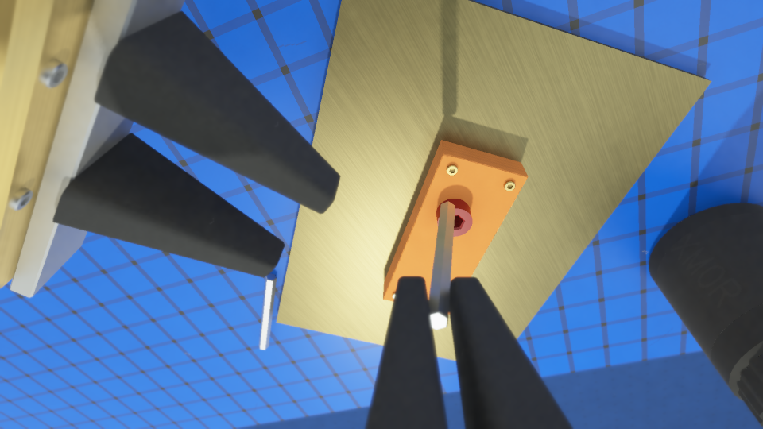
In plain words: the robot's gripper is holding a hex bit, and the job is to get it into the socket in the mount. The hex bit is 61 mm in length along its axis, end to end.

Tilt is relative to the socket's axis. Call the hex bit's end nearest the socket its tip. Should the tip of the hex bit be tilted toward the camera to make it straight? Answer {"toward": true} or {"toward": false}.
{"toward": true}
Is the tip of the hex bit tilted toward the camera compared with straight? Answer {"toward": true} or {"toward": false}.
{"toward": false}
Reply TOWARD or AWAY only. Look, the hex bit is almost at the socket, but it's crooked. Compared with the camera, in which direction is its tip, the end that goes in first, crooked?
AWAY
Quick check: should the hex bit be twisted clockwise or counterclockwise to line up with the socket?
clockwise
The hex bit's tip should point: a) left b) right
a
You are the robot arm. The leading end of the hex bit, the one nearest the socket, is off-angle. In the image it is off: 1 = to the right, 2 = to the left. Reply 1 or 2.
1
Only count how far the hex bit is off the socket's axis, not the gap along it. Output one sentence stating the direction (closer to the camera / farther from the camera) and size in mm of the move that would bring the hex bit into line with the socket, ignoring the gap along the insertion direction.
Move it 14 mm farther from the camera.
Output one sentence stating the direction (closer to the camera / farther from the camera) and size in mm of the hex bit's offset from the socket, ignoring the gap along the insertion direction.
The hex bit is 14 mm closer to the camera.
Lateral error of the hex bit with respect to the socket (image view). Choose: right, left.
Left
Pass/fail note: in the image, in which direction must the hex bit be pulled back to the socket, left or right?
Right
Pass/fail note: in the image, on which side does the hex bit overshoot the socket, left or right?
Left
